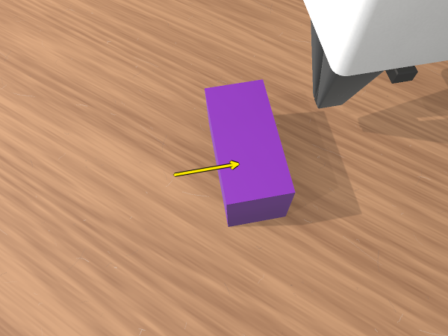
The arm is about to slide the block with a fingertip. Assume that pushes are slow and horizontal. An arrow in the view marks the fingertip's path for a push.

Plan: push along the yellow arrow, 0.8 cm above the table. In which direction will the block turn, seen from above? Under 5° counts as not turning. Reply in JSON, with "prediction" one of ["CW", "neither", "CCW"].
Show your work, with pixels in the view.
The push goes from (175, 174) to (237, 164).
In the view, it goes mostly right.
The center of mass is at (245, 153). Projected to the push's height, it's at (245, 162).
The push's line passes through the center of mass.
Pushing right, through the center of mass, slides it with almost no turn.
Answer: {"prediction": "neither"}
